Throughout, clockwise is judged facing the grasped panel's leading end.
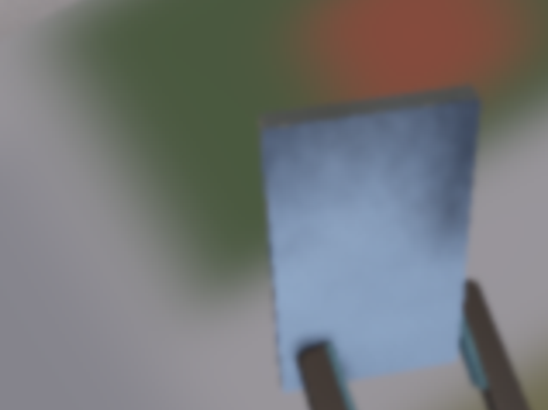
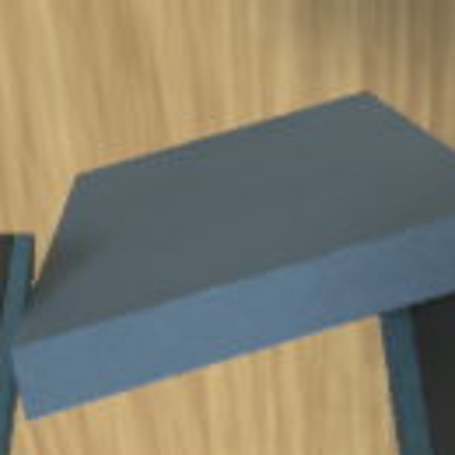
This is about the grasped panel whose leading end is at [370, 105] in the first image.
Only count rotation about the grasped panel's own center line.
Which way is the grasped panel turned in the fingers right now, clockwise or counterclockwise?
Clockwise
